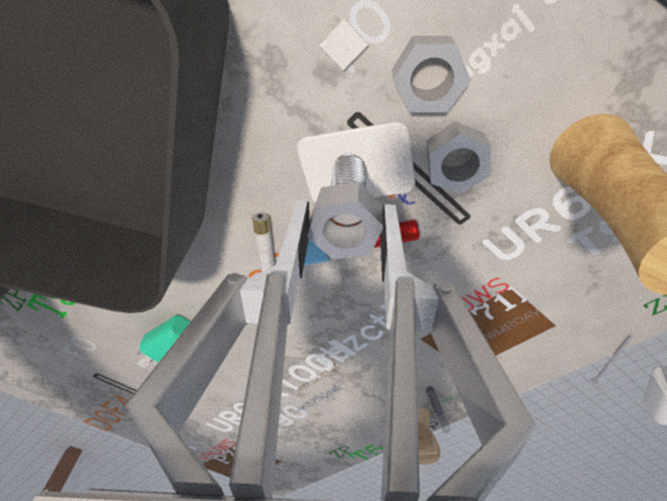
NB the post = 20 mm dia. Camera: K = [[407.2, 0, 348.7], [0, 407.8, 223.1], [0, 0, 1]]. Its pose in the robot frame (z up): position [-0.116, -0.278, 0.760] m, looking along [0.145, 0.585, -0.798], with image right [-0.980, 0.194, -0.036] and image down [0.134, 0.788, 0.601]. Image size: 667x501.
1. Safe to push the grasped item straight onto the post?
Yes. It's lined up and straight, so push it straight on.
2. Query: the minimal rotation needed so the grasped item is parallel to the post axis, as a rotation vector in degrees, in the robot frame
[0, 0, 0]
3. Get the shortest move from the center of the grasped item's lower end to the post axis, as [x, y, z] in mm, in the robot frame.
[-0.1, 0.0, 0.0]
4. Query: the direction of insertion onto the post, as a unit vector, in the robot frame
[0.00, 0.00, -1.00]
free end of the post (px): (346,209)
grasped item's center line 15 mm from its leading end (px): (344,229)
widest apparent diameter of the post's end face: 36 px
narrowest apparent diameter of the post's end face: 29 px
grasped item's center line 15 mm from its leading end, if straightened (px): (344,229)
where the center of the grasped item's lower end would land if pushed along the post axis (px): (346,209)
